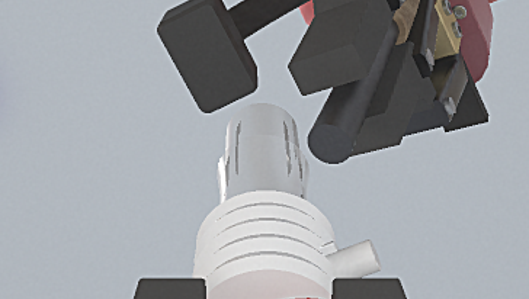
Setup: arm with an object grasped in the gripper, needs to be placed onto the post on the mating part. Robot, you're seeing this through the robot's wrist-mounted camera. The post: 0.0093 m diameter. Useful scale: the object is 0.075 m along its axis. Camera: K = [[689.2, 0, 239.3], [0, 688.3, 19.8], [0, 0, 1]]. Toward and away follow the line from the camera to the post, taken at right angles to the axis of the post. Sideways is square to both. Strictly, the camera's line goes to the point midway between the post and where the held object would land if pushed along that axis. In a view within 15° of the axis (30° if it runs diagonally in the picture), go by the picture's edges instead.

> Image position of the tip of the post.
[329, 144]
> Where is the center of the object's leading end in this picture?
[262, 133]
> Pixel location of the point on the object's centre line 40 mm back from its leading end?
[267, 287]
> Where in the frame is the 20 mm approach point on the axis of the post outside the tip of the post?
[301, 204]
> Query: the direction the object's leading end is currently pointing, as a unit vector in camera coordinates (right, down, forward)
[0.01, -0.38, 0.92]
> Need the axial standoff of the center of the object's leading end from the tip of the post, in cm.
0.91 cm
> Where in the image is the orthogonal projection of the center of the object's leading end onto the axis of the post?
[317, 169]
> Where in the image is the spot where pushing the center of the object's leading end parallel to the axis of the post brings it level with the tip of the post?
[276, 110]
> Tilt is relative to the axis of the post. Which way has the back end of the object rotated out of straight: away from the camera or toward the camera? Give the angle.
Toward the camera, 8.8°
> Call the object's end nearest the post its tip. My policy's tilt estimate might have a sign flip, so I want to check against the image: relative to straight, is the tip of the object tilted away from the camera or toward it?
The tip is tilted away from the camera.
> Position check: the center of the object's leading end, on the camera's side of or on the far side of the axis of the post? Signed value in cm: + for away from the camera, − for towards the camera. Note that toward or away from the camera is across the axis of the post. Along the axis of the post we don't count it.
-0.09
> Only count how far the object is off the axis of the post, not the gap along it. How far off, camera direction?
0.9 mm too close to the camera.
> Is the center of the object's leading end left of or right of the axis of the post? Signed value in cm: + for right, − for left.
-1.25
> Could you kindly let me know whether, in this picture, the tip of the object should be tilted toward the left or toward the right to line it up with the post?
The tip should be tilted toward the right.
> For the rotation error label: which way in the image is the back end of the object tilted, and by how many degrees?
Right, 18.3°
